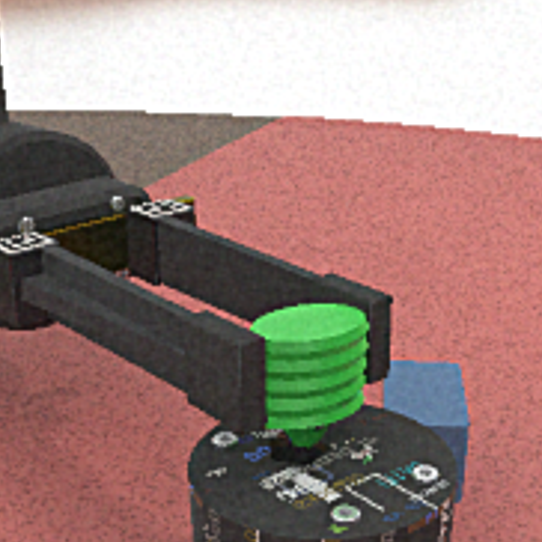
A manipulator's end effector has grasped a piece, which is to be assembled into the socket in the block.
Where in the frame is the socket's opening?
(297, 449)
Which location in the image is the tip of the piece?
(304, 441)
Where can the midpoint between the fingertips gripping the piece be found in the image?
(320, 362)
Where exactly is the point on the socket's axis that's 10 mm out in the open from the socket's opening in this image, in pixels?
(297, 414)
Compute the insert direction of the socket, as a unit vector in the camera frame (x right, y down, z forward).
[-0.01, 0.85, 0.53]
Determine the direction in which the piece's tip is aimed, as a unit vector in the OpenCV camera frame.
[-0.04, 0.86, 0.51]
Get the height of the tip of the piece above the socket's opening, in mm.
1.2 mm
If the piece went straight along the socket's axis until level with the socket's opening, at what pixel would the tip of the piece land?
(304, 445)
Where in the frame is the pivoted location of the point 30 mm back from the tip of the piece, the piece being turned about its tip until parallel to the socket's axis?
(305, 333)
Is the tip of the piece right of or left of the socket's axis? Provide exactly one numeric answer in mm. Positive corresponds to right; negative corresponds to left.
1.9
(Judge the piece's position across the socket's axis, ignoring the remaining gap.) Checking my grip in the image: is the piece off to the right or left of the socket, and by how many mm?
Right, 1.9 mm
